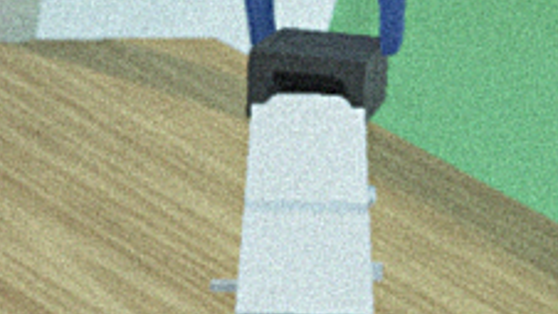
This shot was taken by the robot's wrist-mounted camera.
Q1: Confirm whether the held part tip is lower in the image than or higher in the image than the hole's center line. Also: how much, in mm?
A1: Lower, 1.3 mm
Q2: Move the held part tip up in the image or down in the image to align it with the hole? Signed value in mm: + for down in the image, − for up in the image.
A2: -1.3
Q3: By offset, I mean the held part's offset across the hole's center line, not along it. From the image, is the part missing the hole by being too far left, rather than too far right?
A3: No
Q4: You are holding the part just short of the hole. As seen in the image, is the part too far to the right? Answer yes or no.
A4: Yes
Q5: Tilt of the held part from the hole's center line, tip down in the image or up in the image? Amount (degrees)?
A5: Up, 16.6°
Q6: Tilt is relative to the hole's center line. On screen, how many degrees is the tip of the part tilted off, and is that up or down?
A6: 16.6°, up
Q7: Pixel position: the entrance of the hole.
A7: [305, 90]
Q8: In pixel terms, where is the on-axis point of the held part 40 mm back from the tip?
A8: [305, 263]
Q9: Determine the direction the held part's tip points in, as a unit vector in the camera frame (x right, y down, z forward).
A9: [-0.03, -0.66, 0.75]
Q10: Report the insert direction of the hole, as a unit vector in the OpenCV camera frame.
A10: [0.18, -0.41, 0.90]
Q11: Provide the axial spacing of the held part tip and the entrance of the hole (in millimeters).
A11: 8.2 mm
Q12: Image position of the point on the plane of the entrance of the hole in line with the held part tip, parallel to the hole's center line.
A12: [319, 98]
